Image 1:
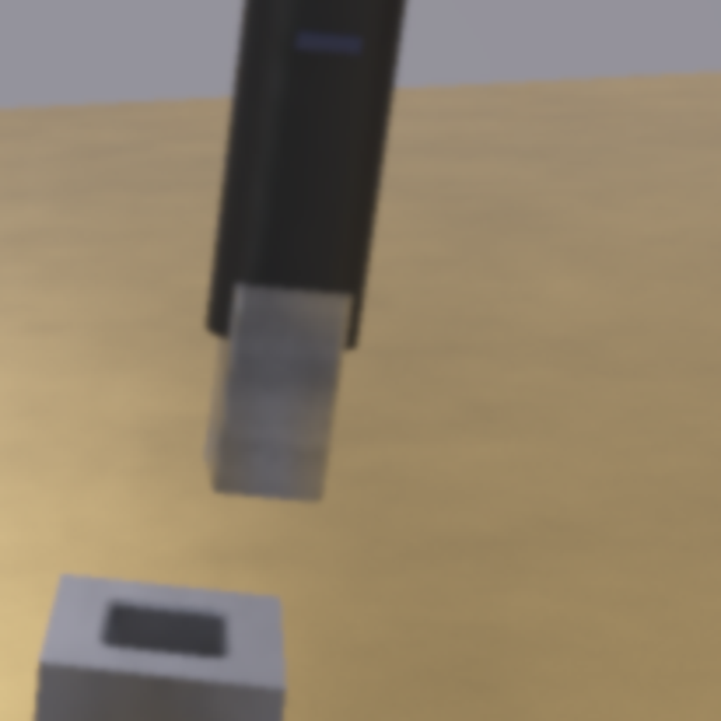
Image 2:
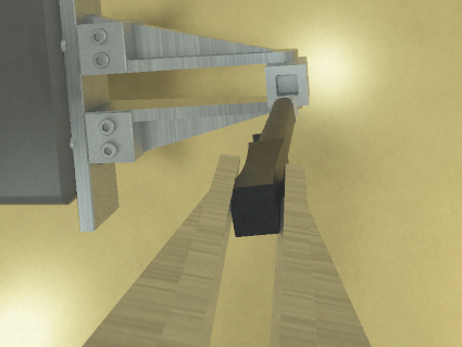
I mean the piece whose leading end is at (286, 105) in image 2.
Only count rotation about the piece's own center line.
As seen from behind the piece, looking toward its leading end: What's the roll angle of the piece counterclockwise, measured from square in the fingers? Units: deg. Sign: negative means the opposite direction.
+17
